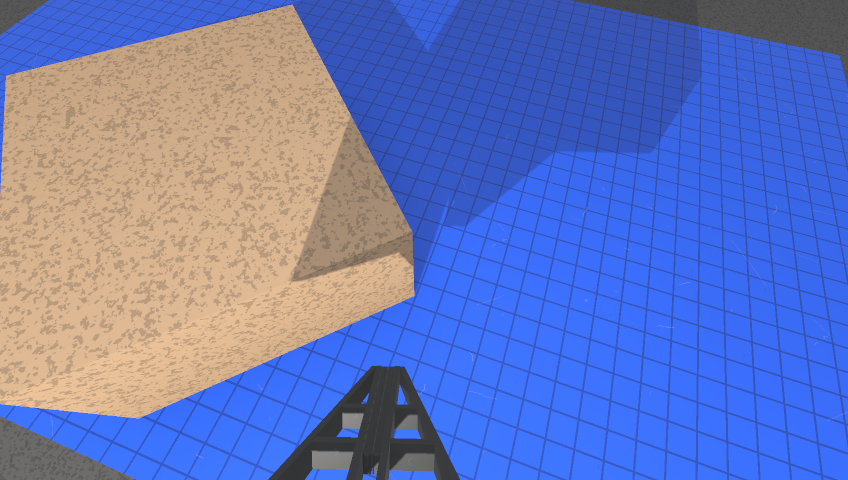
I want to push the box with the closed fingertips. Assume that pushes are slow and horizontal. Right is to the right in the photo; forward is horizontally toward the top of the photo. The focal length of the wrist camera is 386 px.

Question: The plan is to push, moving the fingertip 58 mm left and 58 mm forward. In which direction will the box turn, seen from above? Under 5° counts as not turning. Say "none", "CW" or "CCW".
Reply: none

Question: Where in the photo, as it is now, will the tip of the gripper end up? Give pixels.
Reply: [241, 213]

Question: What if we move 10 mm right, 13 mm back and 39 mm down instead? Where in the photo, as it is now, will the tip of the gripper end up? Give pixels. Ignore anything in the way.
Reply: [420, 428]

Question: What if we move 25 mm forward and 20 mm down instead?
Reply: [394, 315]

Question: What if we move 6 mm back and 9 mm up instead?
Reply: [384, 390]
